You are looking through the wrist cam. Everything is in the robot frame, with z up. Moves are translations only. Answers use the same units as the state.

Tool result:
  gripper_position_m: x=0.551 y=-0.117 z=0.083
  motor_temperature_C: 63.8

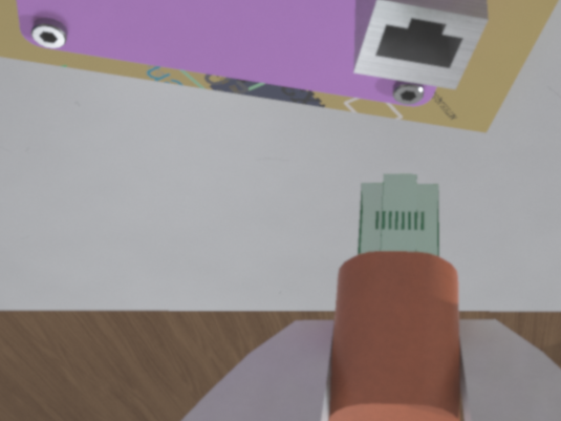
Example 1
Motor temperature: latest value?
63.8 C
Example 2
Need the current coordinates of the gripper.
x=0.551 y=-0.117 z=0.083
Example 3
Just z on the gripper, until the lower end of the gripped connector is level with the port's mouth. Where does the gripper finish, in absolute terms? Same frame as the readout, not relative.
x=0.551 y=-0.117 z=0.063
